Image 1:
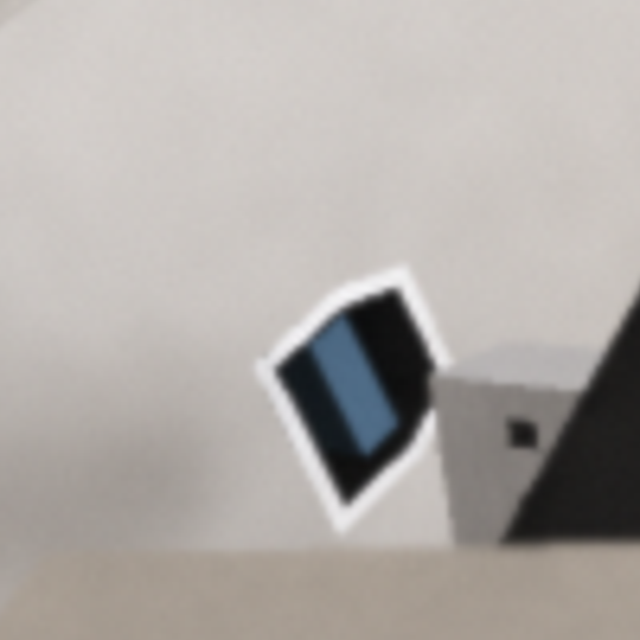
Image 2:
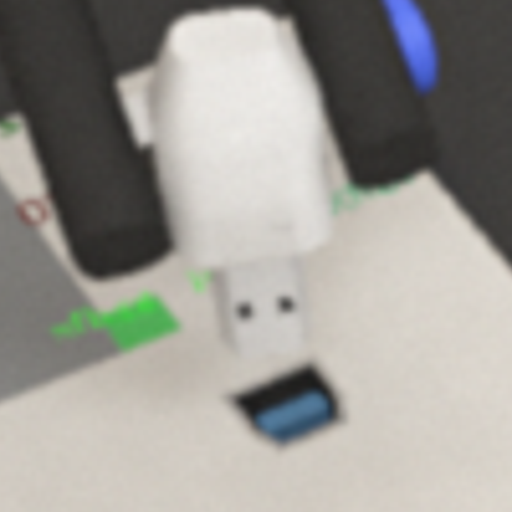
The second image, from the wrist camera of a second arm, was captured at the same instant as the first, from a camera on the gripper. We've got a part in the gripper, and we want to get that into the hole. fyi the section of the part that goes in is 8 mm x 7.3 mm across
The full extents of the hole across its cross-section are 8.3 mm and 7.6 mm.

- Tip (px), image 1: [501, 431]
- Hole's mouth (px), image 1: [366, 385]
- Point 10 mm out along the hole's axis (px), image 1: [523, 397]
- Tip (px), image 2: [266, 328]
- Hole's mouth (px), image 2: [291, 406]
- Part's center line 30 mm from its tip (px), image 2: [226, 54]
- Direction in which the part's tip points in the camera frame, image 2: [-0.03, 0.67, 0.74]
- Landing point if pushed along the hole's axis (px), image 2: [275, 400]
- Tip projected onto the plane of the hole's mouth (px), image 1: [353, 420]
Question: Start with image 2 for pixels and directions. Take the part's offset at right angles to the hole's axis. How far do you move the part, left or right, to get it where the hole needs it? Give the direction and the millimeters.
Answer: 1.3 mm right
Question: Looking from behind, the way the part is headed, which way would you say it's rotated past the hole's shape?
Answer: Clockwise.
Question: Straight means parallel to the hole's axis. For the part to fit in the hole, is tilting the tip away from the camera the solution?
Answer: Yes
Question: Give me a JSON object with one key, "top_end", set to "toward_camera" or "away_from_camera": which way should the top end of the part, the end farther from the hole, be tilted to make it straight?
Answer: {"top_end": "toward_camera"}
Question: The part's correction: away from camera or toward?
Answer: Toward the camera.
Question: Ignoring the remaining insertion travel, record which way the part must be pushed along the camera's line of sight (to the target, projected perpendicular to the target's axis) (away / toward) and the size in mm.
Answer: Toward, 0.9 mm
